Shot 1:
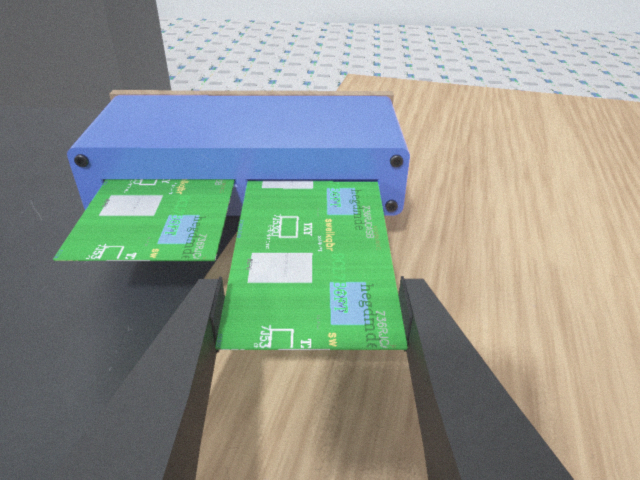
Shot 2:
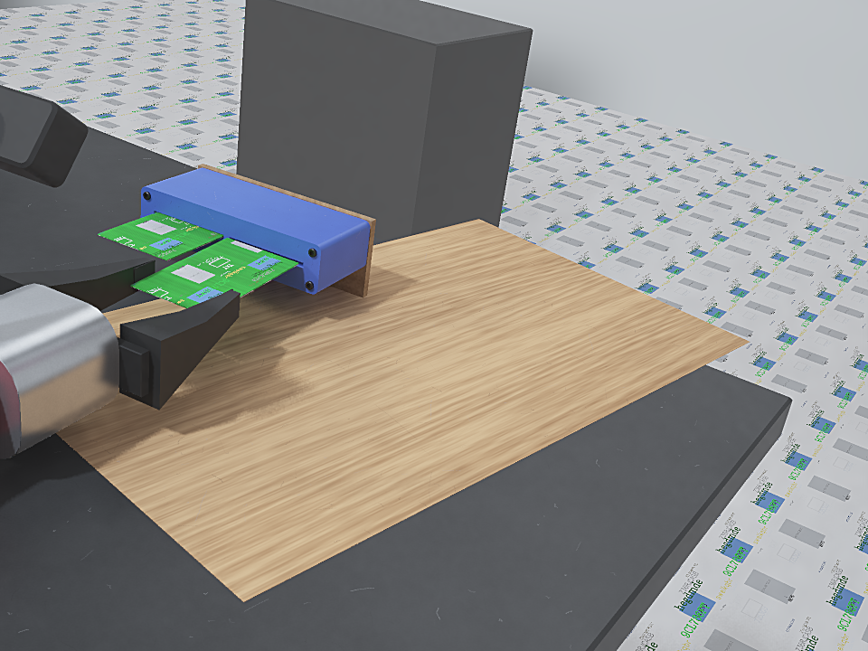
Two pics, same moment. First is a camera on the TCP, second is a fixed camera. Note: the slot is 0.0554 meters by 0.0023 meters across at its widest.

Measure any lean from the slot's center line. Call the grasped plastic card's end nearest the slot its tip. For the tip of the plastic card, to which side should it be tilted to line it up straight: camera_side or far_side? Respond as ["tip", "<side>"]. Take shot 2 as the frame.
["tip", "far_side"]
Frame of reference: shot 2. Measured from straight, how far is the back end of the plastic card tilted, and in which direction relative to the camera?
2°, away from the camera
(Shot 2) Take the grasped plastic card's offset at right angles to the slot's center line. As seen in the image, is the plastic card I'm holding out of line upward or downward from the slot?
upward
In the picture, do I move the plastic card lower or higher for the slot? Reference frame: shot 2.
Move it lower in the picture.
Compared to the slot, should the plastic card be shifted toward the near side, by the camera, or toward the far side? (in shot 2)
Toward the far side, 1 mm.
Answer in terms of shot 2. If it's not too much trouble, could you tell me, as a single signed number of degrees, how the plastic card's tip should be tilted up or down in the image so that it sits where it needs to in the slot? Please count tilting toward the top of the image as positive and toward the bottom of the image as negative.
-2°
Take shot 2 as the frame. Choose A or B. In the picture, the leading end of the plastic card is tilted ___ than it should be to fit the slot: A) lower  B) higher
B
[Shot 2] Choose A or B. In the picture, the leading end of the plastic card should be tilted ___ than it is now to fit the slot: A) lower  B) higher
A
